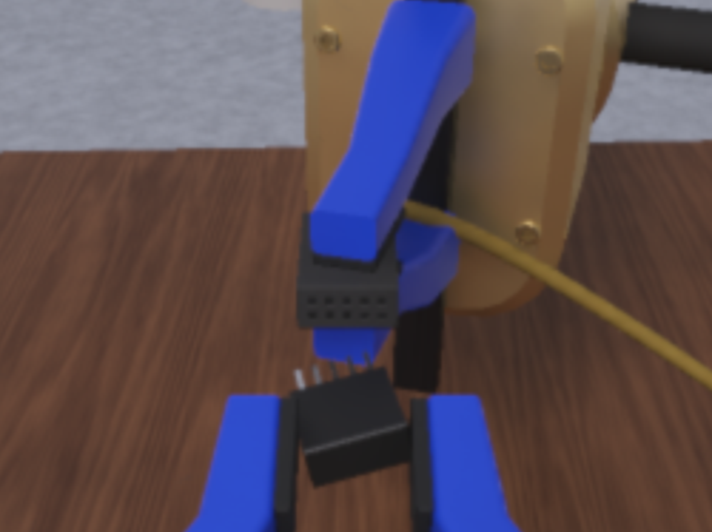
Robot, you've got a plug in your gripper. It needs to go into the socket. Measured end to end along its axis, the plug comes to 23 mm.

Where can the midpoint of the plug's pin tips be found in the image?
(333, 370)
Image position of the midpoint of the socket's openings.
(347, 308)
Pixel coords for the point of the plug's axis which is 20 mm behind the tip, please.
(356, 443)
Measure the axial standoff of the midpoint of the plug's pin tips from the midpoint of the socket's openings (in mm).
6.0 mm
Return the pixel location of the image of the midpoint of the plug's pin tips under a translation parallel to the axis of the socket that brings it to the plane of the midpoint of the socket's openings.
(334, 347)
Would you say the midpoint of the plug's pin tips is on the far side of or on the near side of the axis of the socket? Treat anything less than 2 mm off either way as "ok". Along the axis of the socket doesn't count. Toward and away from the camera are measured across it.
far side
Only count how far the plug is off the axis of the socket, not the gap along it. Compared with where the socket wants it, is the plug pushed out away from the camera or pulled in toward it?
Pushed out
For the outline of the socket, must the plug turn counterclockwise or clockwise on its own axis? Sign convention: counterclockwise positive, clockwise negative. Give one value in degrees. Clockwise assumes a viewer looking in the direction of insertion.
-12
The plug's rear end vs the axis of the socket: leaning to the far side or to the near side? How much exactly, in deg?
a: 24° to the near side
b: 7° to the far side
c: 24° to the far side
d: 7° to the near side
d
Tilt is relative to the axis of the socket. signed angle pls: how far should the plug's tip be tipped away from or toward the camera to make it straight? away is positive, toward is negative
-7°
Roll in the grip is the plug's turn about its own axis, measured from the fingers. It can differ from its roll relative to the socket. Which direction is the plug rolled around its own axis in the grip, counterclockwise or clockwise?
counterclockwise
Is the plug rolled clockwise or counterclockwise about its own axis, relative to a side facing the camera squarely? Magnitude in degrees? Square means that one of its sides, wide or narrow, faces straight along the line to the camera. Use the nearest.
clockwise, 2°
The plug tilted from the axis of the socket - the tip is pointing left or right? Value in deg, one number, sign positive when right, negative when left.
-9
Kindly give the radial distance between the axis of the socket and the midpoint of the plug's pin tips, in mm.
7.1 mm
